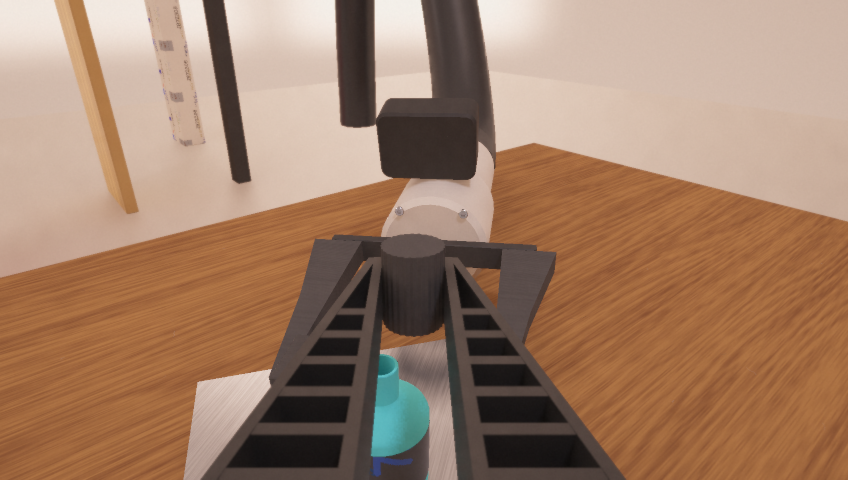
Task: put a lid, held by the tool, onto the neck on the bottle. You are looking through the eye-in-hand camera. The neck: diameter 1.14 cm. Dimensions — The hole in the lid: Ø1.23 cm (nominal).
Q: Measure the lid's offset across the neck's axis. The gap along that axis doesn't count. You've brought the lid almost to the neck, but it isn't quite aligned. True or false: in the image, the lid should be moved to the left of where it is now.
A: True
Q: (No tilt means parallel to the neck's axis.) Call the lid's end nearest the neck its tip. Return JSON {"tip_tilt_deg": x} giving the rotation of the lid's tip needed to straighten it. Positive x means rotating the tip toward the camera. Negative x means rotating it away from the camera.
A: {"tip_tilt_deg": -4}
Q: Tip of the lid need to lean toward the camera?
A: No
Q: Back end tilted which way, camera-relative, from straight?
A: Away from the camera.
